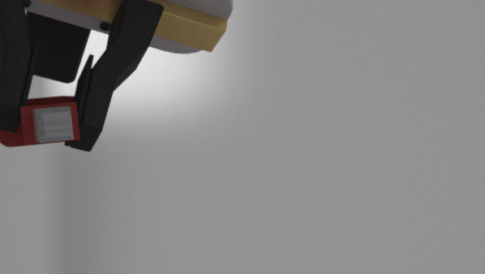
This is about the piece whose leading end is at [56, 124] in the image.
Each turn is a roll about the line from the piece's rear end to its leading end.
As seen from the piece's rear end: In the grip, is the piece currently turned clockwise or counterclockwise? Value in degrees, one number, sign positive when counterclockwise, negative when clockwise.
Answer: -20.5
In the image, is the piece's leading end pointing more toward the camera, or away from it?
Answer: Toward
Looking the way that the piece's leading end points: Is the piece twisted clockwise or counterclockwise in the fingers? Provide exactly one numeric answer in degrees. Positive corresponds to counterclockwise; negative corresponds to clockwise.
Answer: -20.5
